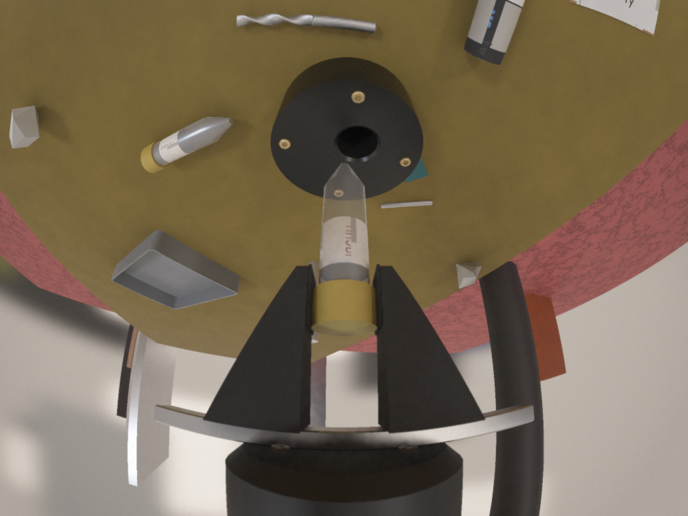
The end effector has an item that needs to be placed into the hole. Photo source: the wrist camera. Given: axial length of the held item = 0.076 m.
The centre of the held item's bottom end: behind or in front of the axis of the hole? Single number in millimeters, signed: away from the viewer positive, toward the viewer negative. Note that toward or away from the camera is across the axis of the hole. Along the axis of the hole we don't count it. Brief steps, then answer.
Tip at (344, 166), hole at (357, 144)
Gap along the axis ≈ 15.7 mm
Pushed straight in, it lands at (344, 146)
Its miss has a component of 1.5 px away from the viewer
Scale that way ≈ 1.52 px/mm
Offset = 1.5 / 1.52 = 1.0 mm
Answer: 1.0

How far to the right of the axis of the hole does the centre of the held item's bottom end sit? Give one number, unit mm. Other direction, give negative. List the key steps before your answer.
Tip at (344, 166), hole at (357, 144)
Gap along the axis ≈ 15.7 mm
Pushed straight in, it lands at (344, 146)
Its miss has a component of 13.1 px to the left
Scale that way ≈ 1.95 px/mm
Offset = 13.1 / 1.95 = 6.7 mm
Answer: -6.7

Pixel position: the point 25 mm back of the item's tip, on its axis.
(344, 205)

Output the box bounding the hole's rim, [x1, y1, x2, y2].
[336, 128, 377, 160]

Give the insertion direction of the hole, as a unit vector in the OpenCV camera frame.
[0.00, -0.87, 0.49]

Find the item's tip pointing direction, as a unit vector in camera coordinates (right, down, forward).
[0.00, -0.87, 0.49]
